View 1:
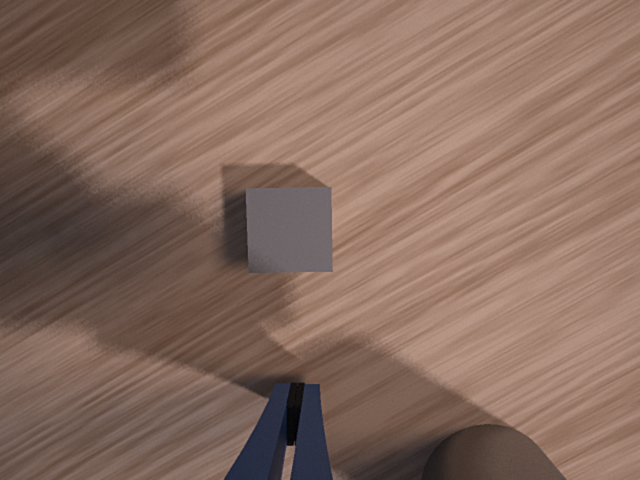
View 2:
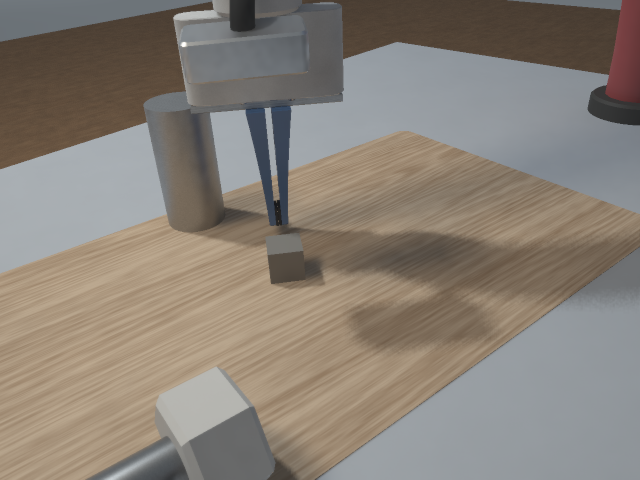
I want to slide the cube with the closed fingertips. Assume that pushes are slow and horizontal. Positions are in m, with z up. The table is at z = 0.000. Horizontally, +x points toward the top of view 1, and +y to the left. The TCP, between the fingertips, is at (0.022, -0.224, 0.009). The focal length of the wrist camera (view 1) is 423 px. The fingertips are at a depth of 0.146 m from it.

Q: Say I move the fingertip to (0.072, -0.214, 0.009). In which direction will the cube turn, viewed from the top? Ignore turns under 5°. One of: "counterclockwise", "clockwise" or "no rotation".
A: clockwise
